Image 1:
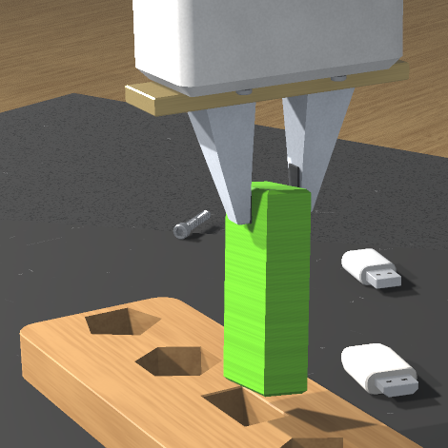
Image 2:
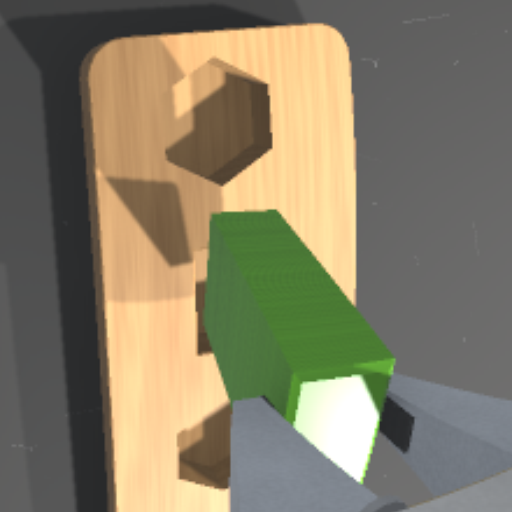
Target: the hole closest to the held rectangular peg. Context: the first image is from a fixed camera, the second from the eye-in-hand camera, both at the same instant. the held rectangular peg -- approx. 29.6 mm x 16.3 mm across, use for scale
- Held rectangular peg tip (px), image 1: (264, 386)
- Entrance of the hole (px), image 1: (243, 405)
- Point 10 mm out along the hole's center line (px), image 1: (243, 379)
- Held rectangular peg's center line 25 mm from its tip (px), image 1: (265, 314)
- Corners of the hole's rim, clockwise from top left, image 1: (202, 395), (242, 386), (287, 415), (245, 425)
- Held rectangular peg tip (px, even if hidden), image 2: (238, 265)
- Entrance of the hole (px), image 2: (226, 299)
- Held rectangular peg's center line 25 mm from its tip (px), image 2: (264, 314)
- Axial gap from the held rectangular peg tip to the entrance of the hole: 0.0119 m
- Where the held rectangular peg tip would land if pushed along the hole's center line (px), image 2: (223, 253)
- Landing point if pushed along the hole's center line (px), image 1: (264, 418)
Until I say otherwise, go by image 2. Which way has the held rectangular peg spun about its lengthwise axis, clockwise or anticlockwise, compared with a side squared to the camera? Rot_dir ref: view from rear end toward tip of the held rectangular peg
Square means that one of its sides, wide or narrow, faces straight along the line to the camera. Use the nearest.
Clockwise
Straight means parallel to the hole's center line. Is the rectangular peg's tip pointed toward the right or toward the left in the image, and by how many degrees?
Toward the right, 6°
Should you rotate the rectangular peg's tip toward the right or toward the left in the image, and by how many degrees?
Toward the left, 6°
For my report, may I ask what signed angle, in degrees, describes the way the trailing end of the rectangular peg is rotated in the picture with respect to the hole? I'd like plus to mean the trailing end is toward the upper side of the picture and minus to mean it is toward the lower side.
-8°
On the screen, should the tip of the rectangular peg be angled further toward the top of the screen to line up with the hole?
No
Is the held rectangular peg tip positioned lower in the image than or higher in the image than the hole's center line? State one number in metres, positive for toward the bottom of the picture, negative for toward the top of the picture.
-0.0131
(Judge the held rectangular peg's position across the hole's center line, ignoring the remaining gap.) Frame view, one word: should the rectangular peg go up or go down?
down
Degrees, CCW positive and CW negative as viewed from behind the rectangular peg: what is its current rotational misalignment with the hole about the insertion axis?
-3°
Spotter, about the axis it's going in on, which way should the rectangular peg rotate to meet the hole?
Counterclockwise
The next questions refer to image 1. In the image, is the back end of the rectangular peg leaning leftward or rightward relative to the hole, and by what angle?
Rightward, 2°
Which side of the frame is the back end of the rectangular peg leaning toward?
Right
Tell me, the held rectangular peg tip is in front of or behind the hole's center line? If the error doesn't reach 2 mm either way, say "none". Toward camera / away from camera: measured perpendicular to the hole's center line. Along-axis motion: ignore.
In front
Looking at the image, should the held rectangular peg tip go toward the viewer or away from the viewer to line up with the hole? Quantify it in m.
Away, 0.0111 m
